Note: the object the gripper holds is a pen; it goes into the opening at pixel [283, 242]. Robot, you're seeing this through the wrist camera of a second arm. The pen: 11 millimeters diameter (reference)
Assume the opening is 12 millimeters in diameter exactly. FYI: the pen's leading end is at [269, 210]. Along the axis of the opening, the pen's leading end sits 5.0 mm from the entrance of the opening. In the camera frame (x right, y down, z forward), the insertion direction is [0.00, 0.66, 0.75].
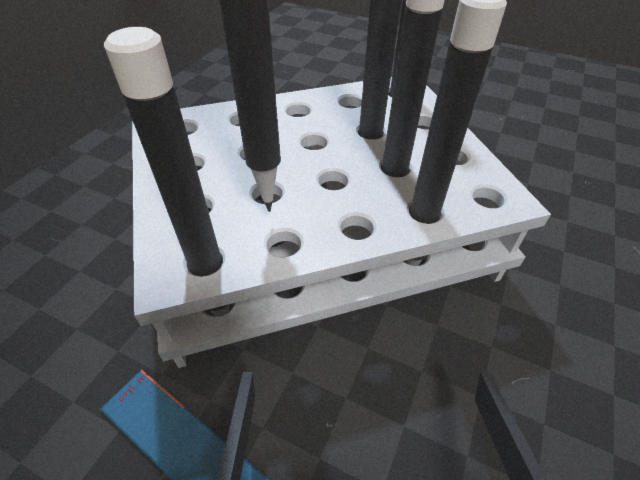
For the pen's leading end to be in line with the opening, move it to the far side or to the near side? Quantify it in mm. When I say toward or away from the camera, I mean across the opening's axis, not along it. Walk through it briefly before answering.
Leading end at [269, 210], opening at [283, 242]
Gap along the axis ≈ 5.0 mm
Pushed straight in, it lands at [270, 220]
Its miss has a component of 22.6 px to the far side
Scale that way ≈ 2.09 px/mm
Offset = 22.6 / 2.09 = 10.8 mm
Final answer: 10.8 mm to the near side

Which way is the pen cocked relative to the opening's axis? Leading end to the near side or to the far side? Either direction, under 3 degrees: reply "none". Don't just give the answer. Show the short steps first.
If it were straight, the pen would be seen about 46° from end-on
It's seen about 46° from end-on
Its top leans 46 - 46 = 0°
Final answer: none
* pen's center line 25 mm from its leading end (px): [262, 152]
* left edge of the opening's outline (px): [266, 244]
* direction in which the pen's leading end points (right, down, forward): [-0.01, 0.66, 0.75]
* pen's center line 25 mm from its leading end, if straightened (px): [262, 151]
